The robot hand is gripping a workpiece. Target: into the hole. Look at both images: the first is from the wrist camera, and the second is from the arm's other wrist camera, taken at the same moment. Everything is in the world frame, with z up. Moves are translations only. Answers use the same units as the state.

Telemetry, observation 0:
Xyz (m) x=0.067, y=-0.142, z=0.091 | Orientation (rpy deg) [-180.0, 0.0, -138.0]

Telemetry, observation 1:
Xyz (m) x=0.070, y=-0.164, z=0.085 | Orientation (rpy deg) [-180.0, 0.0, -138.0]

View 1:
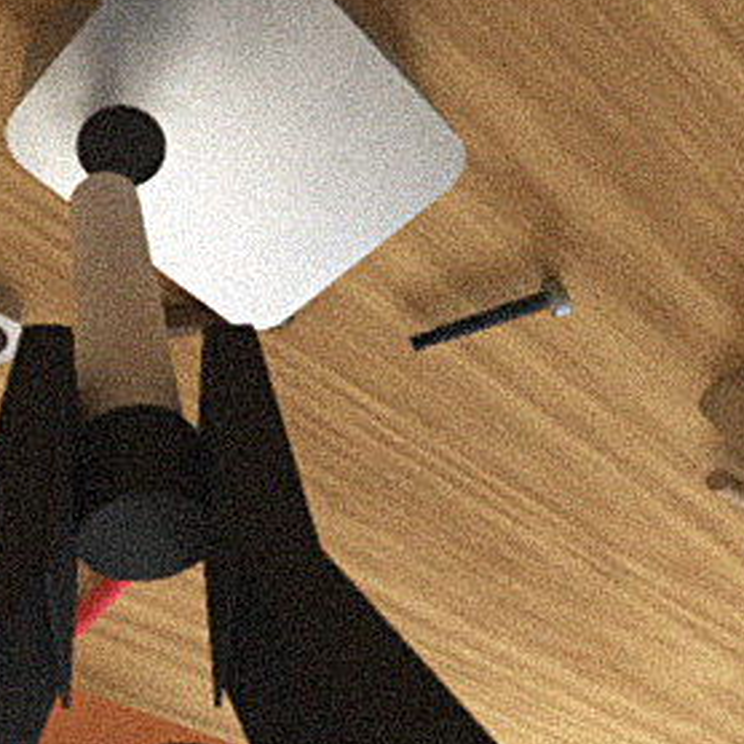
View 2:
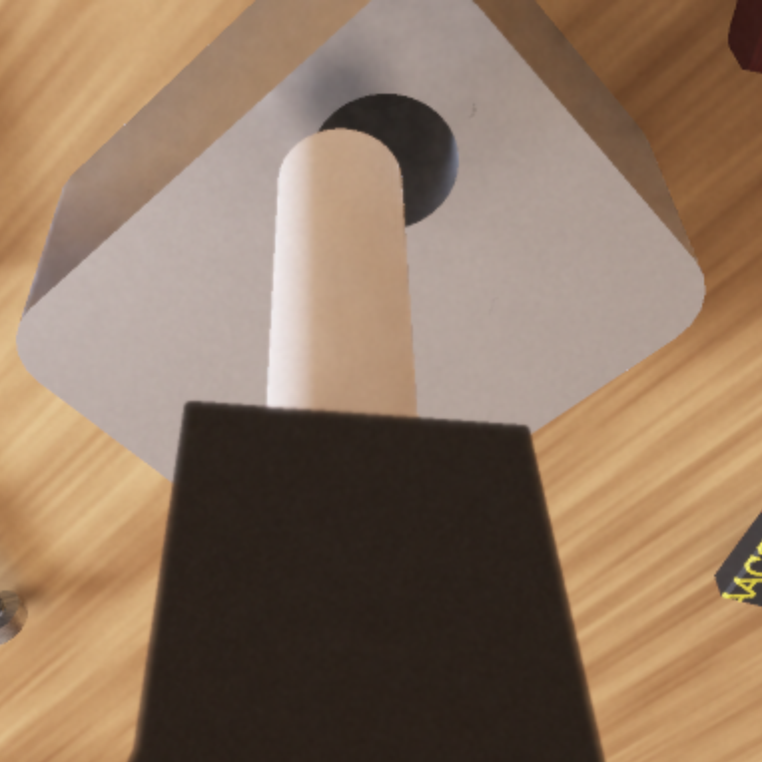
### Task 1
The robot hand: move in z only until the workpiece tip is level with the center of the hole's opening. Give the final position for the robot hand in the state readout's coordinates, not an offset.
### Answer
x=0.070, y=-0.164, z=0.076

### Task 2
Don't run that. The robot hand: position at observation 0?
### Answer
x=0.067, y=-0.142, z=0.091

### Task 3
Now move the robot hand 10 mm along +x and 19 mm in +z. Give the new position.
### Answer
x=0.080, y=-0.164, z=0.104
